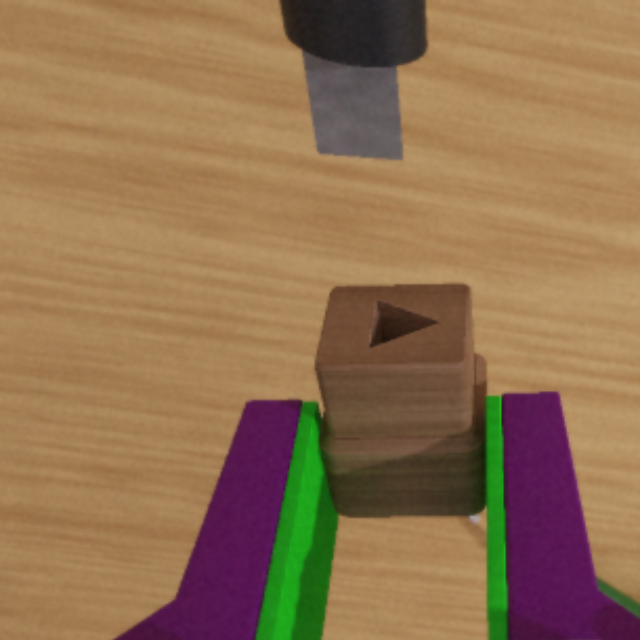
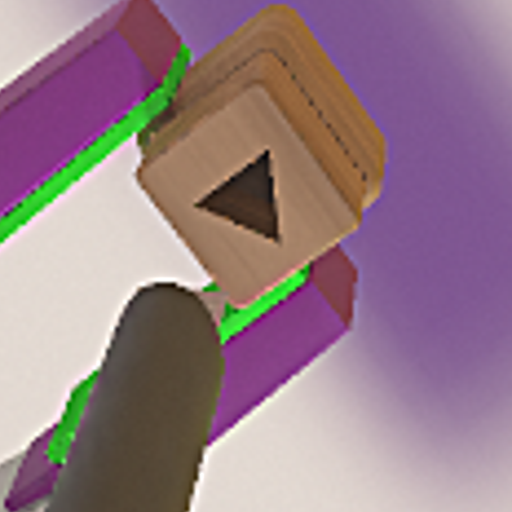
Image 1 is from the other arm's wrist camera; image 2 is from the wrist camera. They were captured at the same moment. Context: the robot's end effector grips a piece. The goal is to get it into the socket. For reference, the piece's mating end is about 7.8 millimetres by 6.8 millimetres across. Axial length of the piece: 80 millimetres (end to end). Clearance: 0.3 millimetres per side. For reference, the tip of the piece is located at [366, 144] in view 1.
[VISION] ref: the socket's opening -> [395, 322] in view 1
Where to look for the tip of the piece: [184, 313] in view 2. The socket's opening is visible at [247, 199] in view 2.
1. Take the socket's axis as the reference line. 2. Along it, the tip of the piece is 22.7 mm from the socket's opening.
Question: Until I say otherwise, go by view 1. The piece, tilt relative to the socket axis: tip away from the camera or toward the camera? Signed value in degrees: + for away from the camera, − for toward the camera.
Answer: 3
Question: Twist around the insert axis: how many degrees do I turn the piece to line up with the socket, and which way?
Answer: 38°, counterclockwise
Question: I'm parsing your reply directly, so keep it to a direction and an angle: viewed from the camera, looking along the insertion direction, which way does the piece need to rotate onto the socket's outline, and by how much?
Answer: counterclockwise 38°
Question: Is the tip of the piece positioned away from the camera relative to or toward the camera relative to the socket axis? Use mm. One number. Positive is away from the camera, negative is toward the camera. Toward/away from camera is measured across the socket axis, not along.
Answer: -4
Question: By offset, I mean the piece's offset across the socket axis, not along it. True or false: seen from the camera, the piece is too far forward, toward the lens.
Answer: True
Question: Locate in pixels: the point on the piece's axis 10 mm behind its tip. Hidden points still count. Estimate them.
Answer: [354, 28]
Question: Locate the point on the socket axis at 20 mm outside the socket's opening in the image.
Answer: [373, 151]
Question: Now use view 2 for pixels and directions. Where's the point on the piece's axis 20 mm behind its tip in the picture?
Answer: [148, 422]
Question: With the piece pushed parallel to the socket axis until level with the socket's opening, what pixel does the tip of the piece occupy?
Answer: [214, 225]
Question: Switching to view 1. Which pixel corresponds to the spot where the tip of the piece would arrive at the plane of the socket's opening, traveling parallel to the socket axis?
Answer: [393, 345]
